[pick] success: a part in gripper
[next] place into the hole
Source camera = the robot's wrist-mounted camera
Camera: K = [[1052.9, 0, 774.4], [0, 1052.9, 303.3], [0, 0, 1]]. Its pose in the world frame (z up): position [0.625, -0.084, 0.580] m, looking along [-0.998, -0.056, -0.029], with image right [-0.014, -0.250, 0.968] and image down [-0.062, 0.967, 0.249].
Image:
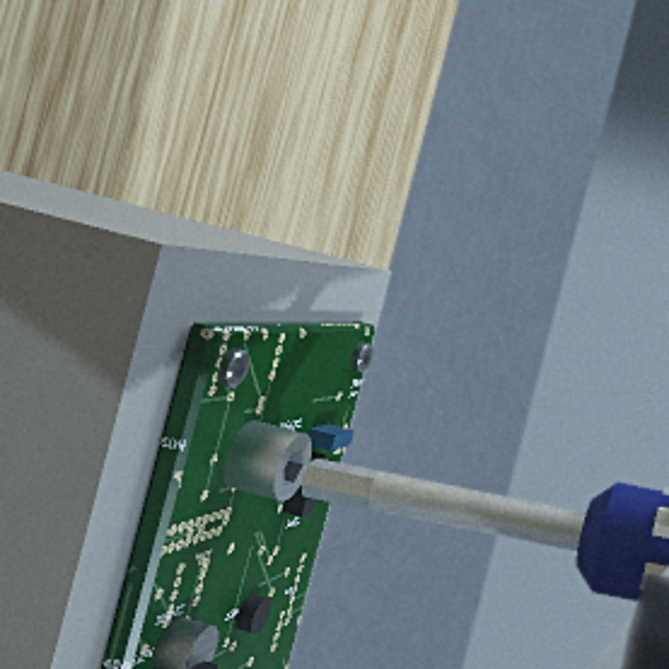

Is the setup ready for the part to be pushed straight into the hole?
Not yet. Tilt the part's back end 3° toward the bottom of the picture, pivoting on its tip. Twist it 12° clockwise, as seen from its back end. Shift the part 0.8 mm toward the top of the picture and 3.4 mm away from the viewer. Then guide it straight in.
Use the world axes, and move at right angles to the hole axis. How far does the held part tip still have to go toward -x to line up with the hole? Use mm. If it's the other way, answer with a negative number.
3.5
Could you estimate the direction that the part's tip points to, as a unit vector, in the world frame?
[0.04, 0.05, -1.00]
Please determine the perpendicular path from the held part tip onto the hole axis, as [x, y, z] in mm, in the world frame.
[-3.5, -0.1, 0.0]
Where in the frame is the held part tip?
(307, 476)
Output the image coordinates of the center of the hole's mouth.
(293, 467)
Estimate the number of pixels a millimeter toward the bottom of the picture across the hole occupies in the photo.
7.1
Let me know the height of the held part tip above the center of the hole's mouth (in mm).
3.9
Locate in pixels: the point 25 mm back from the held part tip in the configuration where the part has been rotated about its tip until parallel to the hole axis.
(474, 521)
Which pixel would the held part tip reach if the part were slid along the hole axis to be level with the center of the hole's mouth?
(282, 470)
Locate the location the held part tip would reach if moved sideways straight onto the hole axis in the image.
(318, 473)
